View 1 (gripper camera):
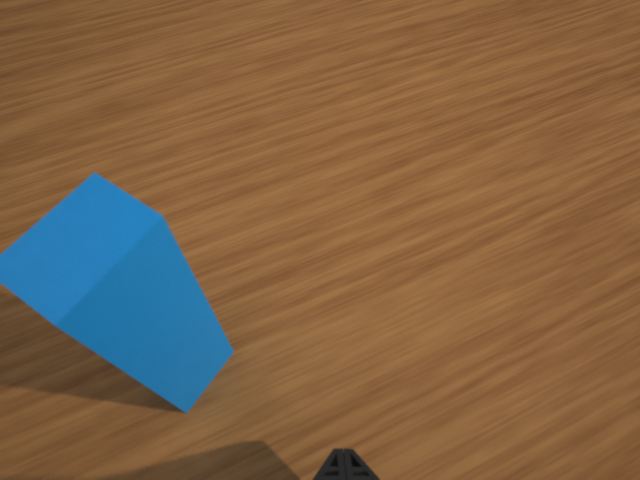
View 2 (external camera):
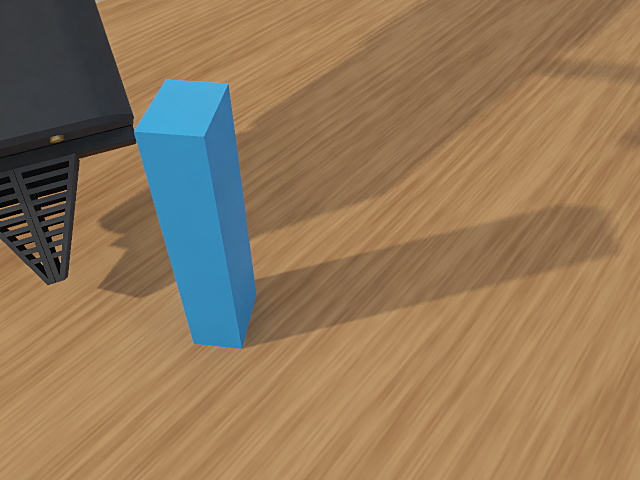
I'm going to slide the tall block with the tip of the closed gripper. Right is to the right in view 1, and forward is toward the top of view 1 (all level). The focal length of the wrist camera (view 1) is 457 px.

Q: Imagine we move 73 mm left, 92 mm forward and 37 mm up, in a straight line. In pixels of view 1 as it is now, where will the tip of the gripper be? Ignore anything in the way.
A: (116, 147)

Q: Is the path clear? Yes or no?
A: No

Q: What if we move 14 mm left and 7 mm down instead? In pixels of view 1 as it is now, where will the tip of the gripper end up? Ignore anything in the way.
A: (295, 470)

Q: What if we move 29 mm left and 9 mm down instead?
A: (249, 471)

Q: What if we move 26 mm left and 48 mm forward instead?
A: (264, 316)
